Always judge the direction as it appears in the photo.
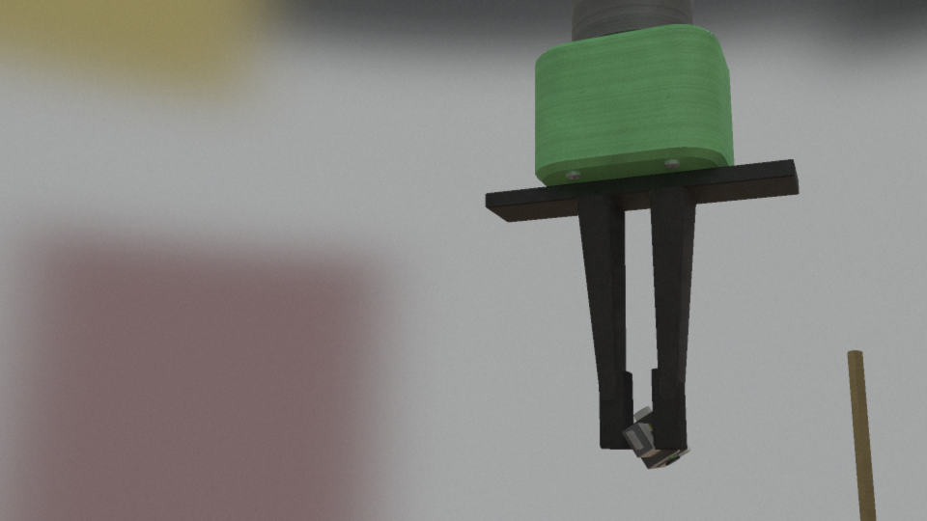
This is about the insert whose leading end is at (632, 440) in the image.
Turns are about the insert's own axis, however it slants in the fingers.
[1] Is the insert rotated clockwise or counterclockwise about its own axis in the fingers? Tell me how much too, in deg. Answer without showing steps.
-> Counterclockwise, 32°
